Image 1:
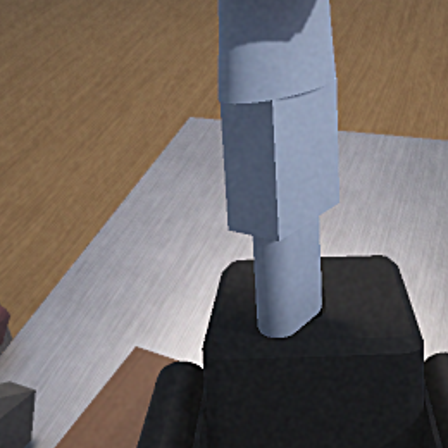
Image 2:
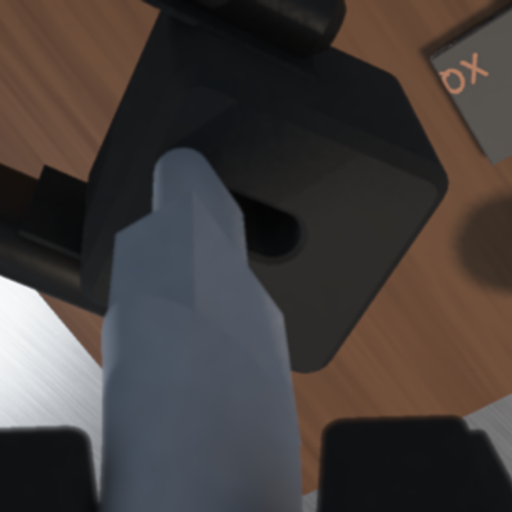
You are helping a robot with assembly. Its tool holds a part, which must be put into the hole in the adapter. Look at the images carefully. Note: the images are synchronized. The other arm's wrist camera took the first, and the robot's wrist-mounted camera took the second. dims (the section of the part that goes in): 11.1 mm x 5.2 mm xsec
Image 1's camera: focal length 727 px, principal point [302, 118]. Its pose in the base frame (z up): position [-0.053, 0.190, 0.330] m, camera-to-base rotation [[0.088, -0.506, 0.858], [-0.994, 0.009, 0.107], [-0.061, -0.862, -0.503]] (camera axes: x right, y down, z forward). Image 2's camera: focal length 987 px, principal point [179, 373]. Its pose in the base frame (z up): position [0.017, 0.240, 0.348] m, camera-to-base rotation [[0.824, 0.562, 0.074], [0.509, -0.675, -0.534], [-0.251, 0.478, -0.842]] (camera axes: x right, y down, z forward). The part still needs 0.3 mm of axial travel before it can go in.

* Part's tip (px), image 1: [290, 318]
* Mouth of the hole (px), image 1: [301, 300]
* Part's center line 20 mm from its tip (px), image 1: [284, 172]
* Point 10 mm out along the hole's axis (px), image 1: [299, 231]
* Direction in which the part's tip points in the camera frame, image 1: [0.04, 0.97, 0.23]
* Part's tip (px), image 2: [199, 194]
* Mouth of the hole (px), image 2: [248, 227]
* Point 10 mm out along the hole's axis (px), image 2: [258, 284]
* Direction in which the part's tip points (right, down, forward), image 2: [0.00, -0.62, 0.79]
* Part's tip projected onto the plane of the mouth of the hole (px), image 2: [199, 193]
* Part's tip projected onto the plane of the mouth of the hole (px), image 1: [290, 320]

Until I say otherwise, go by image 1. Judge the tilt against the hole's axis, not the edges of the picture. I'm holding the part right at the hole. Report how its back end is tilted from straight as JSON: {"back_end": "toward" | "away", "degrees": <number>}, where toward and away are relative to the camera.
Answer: {"back_end": "toward", "degrees": 2}

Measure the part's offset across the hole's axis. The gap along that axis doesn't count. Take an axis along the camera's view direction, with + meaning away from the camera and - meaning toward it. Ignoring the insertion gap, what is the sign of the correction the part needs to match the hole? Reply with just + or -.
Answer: +

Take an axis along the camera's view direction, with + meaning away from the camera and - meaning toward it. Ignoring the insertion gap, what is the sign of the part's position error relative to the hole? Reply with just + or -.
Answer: -

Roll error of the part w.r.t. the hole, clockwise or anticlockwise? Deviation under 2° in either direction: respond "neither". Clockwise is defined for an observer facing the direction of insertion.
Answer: Clockwise

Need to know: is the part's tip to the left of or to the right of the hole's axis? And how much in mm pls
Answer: 1.6 mm left

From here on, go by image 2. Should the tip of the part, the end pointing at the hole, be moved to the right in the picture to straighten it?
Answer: No

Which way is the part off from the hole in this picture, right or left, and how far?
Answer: Left, 4.3 mm
